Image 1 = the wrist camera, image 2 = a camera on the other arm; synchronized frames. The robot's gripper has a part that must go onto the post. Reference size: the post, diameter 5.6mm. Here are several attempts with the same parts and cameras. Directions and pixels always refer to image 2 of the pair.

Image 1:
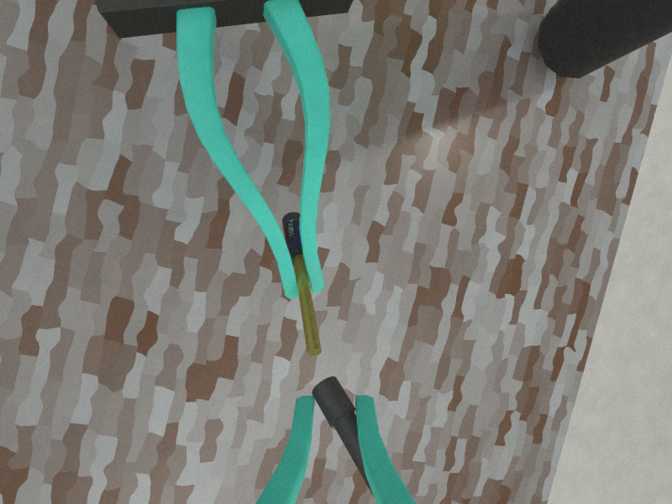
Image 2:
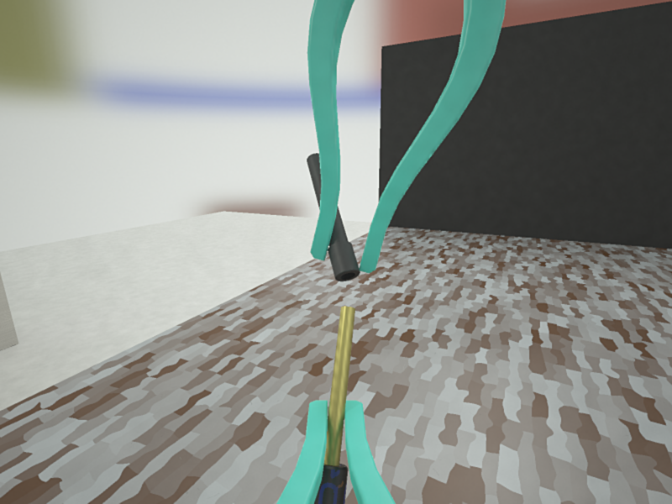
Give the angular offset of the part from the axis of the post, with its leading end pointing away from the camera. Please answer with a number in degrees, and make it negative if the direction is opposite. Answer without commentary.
-4

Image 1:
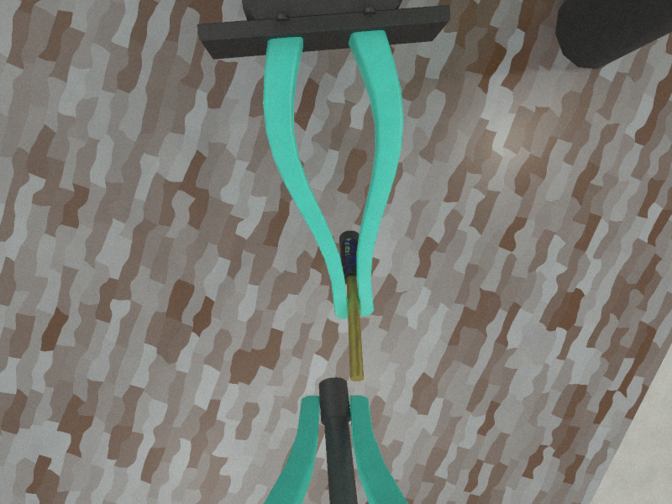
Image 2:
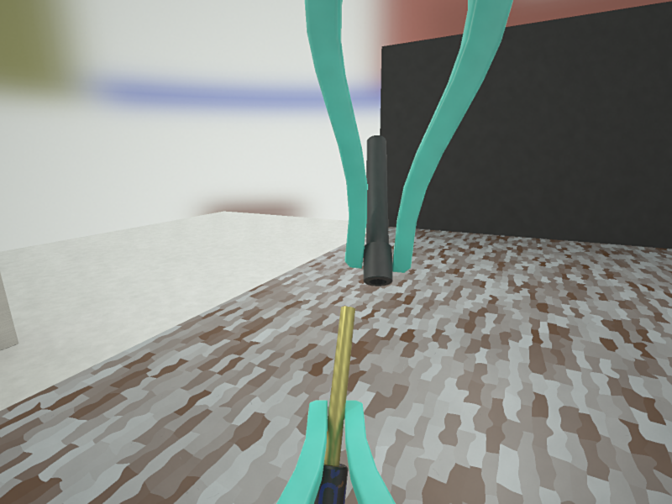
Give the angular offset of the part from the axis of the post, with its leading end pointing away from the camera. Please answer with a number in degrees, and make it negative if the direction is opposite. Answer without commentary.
0

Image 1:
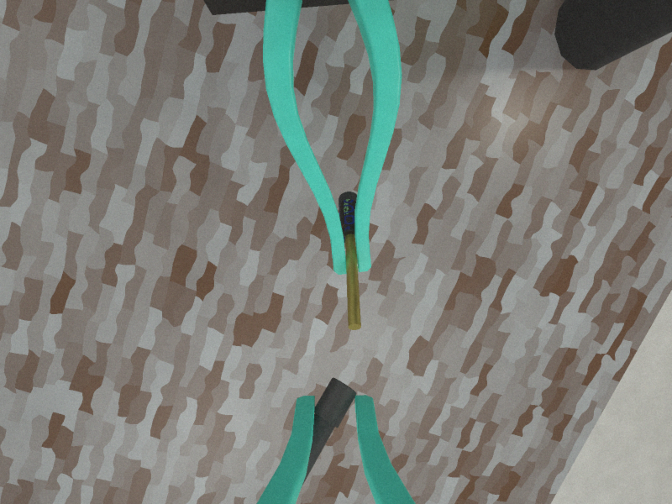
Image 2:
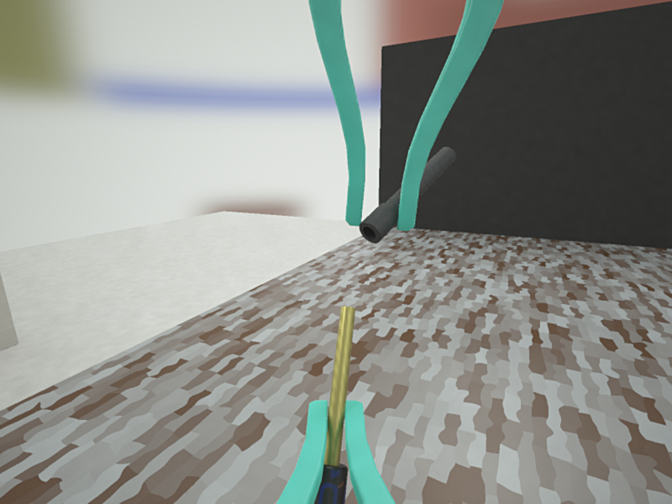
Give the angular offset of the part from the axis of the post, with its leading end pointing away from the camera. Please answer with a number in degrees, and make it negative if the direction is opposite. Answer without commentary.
-14

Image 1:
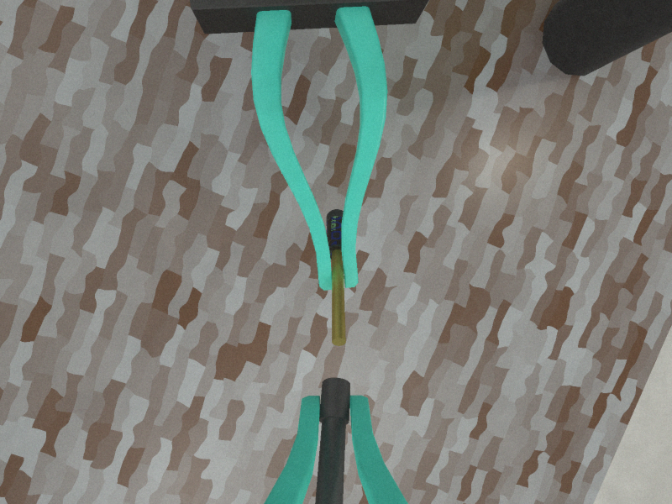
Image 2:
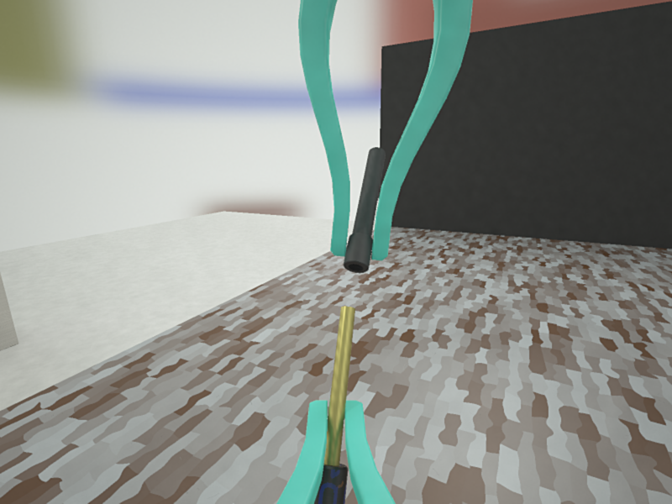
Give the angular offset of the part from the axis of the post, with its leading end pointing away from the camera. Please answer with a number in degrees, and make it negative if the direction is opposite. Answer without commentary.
-5

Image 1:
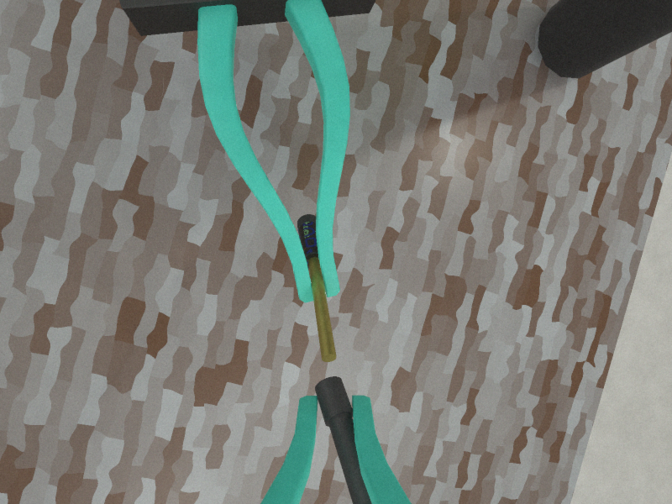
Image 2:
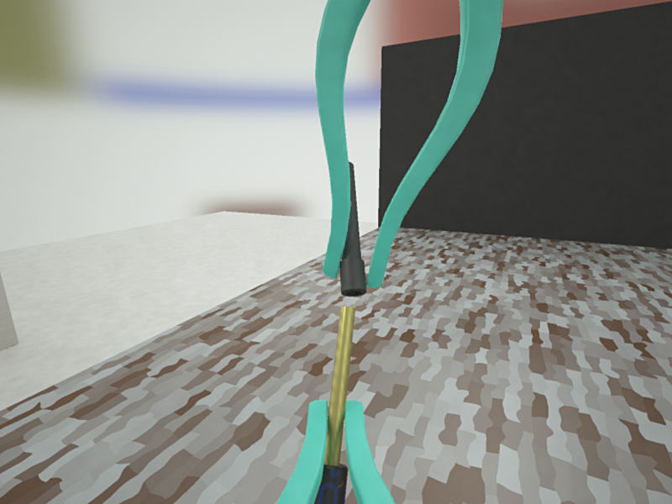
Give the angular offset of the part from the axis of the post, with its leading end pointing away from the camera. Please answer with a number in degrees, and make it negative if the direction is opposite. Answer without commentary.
-1

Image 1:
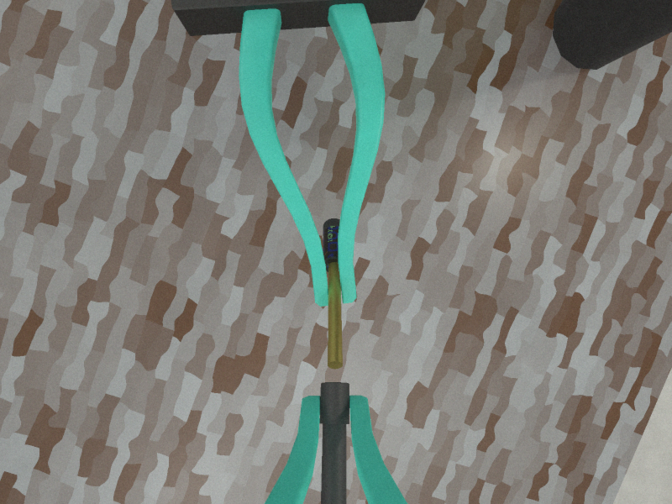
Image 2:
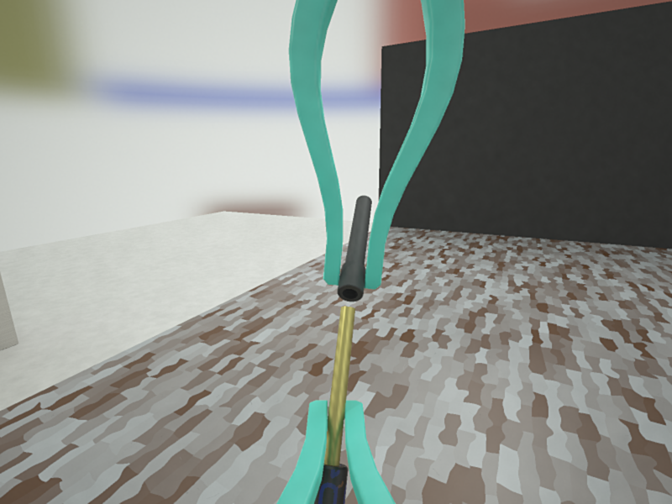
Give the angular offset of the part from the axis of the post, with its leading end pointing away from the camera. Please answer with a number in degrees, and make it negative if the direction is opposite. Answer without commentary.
-23
